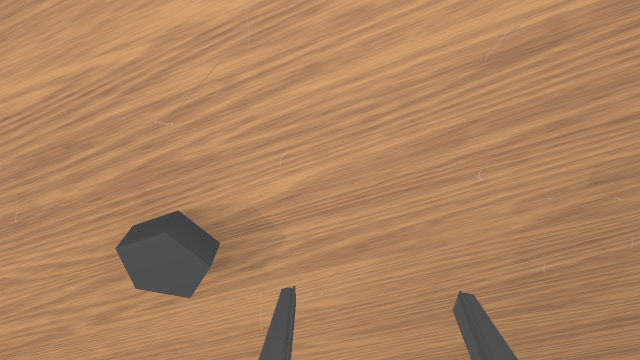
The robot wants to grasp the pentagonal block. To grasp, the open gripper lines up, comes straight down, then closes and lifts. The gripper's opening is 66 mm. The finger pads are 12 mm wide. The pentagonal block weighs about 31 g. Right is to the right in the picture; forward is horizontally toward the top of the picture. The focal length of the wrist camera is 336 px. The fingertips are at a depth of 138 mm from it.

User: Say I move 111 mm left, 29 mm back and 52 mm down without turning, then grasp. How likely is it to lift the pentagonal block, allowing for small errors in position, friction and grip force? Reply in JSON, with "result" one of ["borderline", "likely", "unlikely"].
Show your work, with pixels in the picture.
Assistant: Open fingertips: [117, 255] and [228, 258]
Their height above the table: 10 mm
Way in: clear.
The fingers overlap it by 10 mm from their tips.
Width at the pads: 49 mm
Once gripped, the pads press on it head-on.
Weight: about 31 g
Center of mass: [170, 255], 3 mm horizontally from the middle of where it's gripped
The pads can hold that.
Answer: {"result": "likely"}
